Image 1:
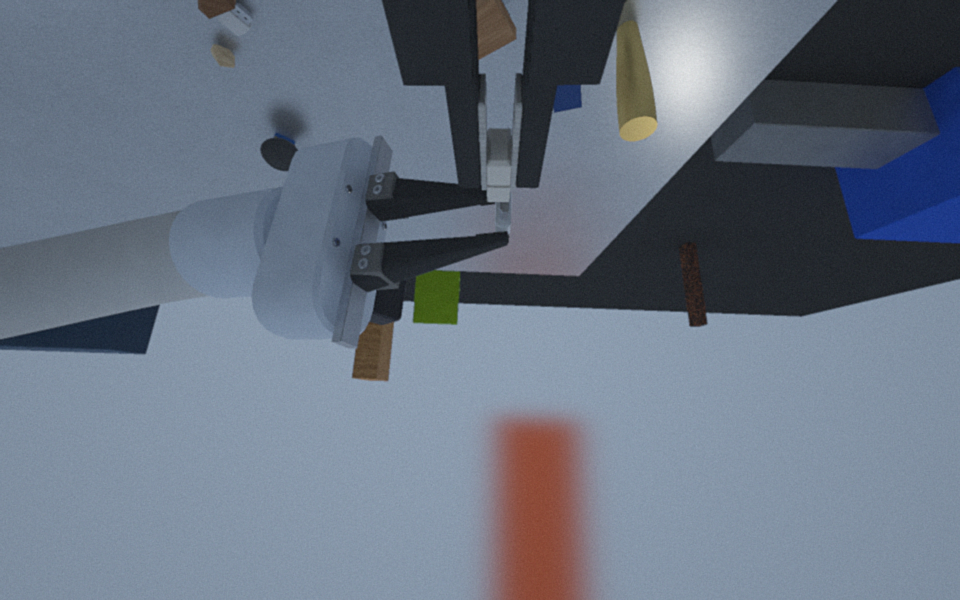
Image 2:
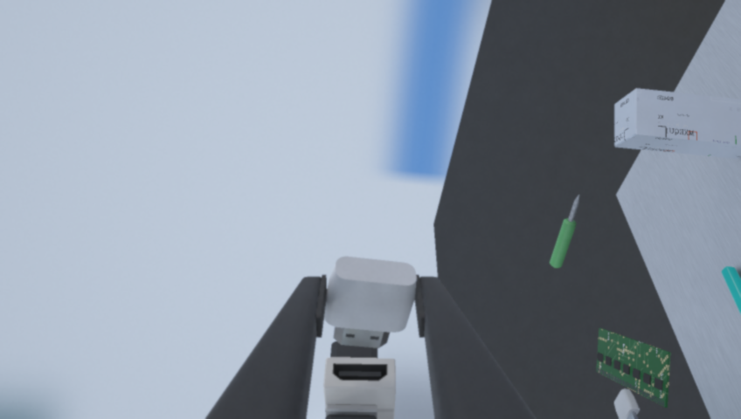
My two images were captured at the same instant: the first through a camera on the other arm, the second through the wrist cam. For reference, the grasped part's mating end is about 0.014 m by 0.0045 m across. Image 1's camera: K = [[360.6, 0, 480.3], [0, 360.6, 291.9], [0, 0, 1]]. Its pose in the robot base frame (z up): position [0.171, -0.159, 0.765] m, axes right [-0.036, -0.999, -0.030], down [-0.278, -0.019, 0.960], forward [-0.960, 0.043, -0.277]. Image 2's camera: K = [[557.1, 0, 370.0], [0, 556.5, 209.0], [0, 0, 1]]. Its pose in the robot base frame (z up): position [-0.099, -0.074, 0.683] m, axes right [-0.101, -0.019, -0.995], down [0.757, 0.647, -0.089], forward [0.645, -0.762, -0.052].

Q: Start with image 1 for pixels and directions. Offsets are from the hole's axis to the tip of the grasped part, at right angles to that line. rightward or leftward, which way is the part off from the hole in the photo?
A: rightward

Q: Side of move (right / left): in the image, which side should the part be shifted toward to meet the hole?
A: Left

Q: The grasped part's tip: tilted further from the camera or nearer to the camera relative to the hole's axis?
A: Nearer

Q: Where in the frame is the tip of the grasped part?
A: (503, 199)

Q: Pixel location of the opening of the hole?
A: (498, 184)

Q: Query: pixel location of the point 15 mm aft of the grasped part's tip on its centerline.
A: (503, 213)

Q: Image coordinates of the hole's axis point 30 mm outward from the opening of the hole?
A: (497, 221)

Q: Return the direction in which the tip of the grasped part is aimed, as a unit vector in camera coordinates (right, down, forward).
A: [-0.04, -0.23, -0.97]

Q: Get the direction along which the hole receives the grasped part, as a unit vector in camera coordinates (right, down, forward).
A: [-0.03, -0.37, -0.93]

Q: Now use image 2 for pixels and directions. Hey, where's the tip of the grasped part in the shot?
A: (360, 339)

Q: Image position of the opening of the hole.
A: (360, 372)

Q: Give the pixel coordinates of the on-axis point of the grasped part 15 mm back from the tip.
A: (368, 302)

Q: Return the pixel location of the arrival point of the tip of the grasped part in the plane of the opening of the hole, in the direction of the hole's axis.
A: (360, 363)

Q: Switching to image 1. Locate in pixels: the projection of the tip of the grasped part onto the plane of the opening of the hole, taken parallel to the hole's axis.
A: (504, 184)
